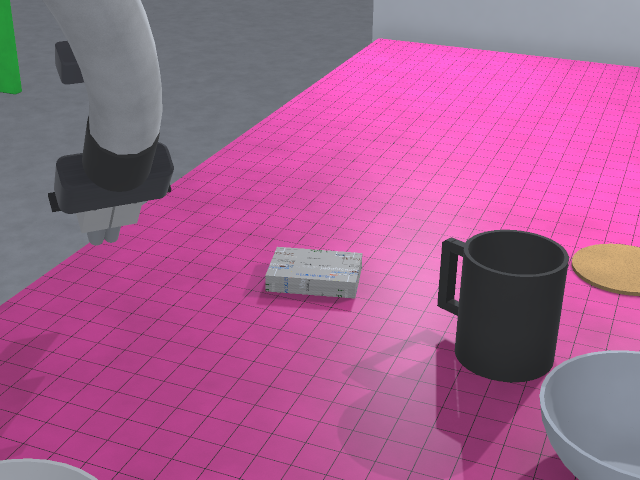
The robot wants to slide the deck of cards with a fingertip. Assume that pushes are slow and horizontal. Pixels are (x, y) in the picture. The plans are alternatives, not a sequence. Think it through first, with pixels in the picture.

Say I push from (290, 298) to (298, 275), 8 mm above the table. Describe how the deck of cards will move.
Center of mass: (314, 271)
Looking along the push, its line passes 14 mm left of the center of mass.
Pushing on the left turns it clockwise.
Answer: It slides, and turns clockwise by about 15° (seen from above).

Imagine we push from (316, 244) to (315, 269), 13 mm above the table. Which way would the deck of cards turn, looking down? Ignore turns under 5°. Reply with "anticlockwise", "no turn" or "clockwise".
Center of mass: (314, 271)
The line of the push goes through the center of mass.
That leaves almost no lever to turn it.
Answer: no turn
